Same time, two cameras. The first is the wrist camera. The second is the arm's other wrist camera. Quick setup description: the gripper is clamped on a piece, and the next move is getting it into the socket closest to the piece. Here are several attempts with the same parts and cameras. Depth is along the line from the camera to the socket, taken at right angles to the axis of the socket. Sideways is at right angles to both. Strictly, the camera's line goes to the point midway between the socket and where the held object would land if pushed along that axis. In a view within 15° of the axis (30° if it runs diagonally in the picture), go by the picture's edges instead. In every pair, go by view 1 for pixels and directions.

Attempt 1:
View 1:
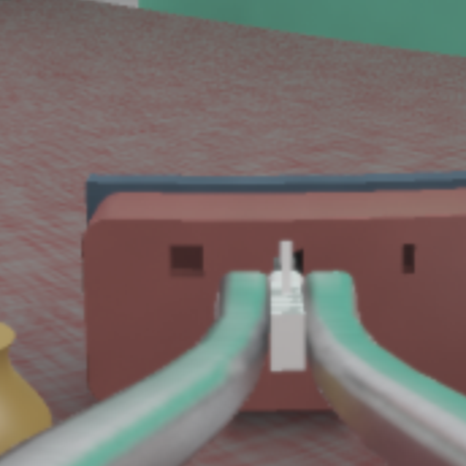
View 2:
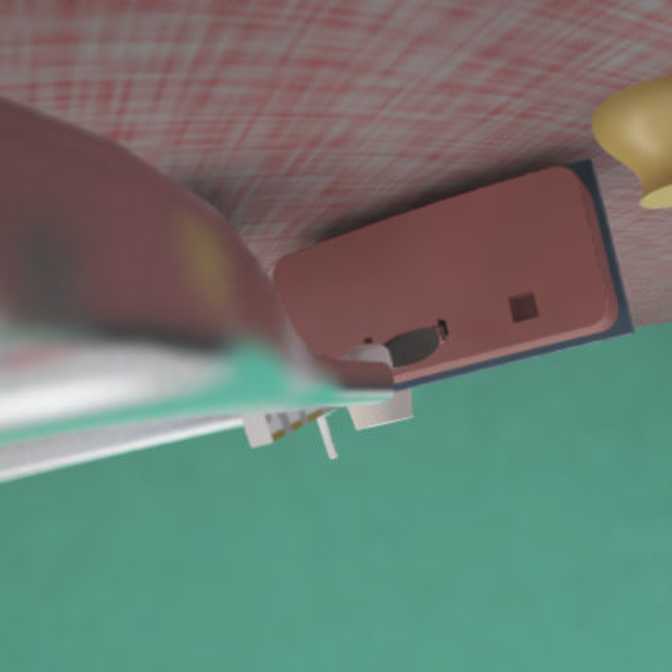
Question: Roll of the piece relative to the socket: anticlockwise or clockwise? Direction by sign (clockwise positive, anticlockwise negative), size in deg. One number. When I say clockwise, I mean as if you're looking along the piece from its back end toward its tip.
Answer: 0

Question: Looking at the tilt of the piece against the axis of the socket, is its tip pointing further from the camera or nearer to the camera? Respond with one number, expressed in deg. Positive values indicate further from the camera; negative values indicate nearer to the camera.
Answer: 11

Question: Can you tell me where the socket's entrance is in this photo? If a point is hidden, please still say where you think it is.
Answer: [297, 261]

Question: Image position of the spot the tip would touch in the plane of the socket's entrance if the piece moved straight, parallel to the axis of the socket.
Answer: [283, 250]

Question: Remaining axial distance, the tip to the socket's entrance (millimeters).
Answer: 9.1 mm

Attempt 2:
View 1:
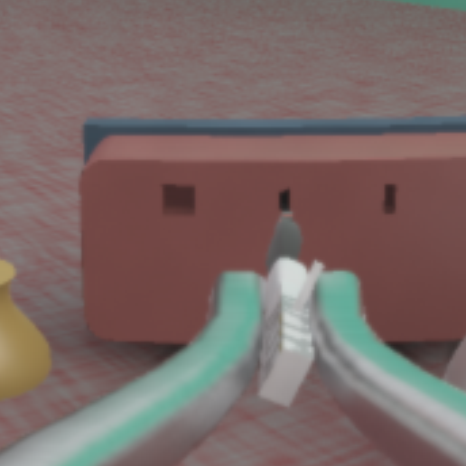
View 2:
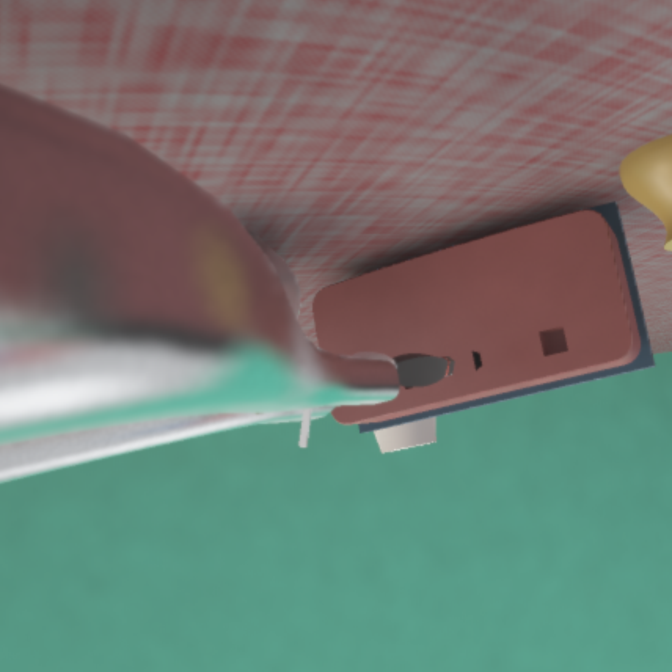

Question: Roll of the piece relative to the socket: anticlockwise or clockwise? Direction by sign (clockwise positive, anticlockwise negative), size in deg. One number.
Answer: 24

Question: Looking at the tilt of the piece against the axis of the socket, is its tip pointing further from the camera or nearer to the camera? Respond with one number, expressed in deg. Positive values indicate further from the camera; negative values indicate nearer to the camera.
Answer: 4

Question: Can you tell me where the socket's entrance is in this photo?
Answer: [284, 200]

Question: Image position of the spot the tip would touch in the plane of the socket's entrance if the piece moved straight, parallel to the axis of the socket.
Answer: [283, 188]

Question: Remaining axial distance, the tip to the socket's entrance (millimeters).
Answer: 21.5 mm

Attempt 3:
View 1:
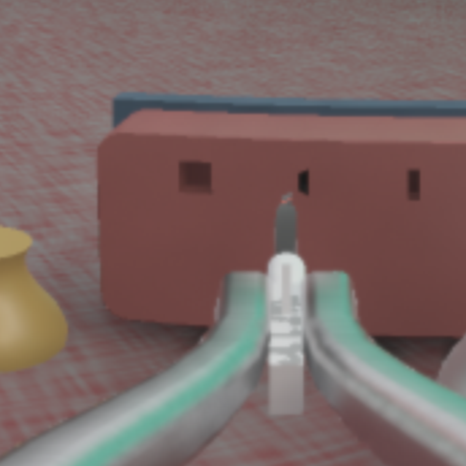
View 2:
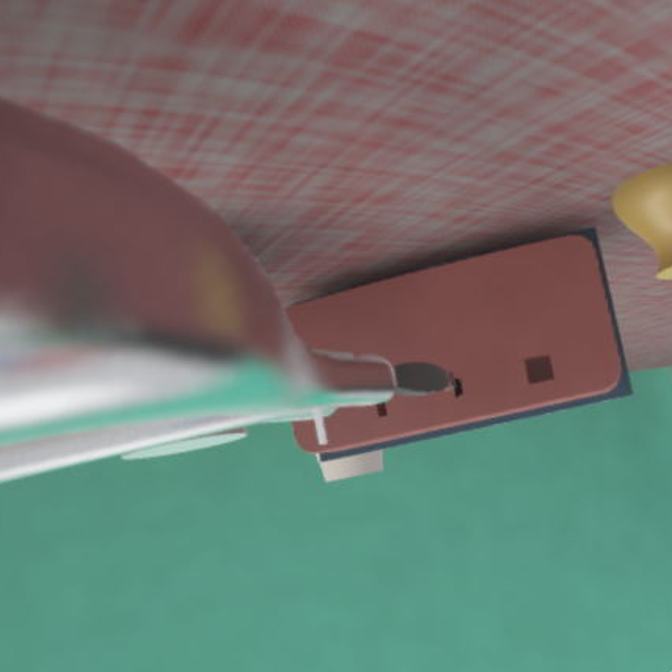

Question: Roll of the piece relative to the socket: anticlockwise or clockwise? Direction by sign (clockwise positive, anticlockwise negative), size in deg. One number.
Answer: 0

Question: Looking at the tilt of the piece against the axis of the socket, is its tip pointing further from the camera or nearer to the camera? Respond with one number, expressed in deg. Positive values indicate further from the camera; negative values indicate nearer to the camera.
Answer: 4

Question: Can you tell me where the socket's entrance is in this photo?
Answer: [303, 182]

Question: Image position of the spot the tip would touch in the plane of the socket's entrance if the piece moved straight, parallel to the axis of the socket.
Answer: [295, 186]

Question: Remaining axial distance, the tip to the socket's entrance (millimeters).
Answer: 12.4 mm
